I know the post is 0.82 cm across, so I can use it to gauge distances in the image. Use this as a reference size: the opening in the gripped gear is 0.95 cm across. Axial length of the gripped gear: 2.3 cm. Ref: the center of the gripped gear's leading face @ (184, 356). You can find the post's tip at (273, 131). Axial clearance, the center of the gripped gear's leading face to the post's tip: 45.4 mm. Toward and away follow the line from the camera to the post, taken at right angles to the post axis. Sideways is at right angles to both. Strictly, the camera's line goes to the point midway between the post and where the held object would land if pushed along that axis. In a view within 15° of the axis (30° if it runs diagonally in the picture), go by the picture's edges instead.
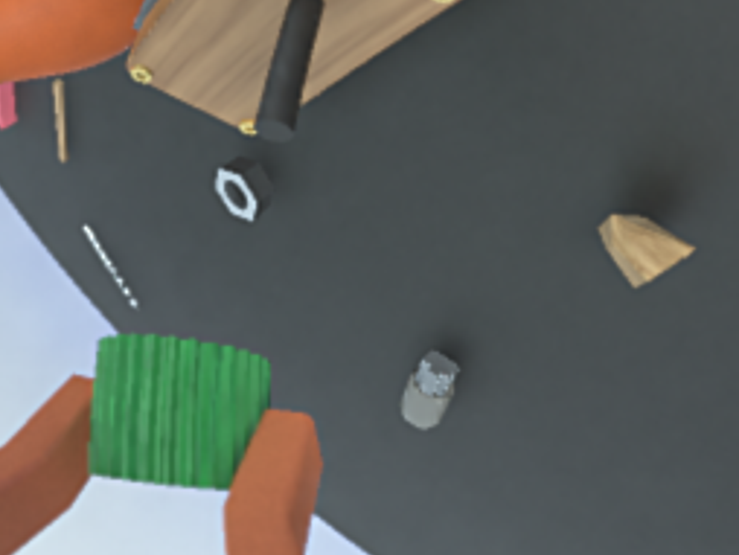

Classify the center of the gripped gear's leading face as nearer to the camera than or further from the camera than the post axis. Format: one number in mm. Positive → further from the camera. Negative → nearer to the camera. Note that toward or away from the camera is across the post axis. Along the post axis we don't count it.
4.6
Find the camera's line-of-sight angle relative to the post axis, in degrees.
61.7 deg
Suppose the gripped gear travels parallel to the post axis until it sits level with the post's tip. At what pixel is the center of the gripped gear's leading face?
(233, 131)
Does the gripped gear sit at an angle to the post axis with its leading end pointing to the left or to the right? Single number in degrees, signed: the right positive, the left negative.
-5.4
